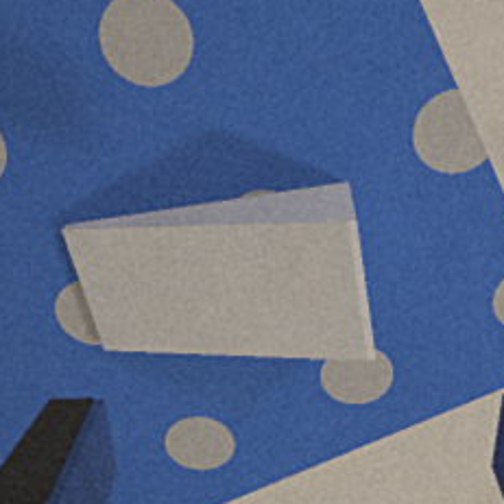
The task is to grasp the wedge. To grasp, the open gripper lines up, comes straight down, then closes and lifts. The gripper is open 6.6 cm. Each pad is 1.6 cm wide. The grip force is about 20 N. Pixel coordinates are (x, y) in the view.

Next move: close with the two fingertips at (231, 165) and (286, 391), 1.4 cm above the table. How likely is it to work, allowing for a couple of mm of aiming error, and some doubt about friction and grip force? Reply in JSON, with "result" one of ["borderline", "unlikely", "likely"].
{"result": "likely"}
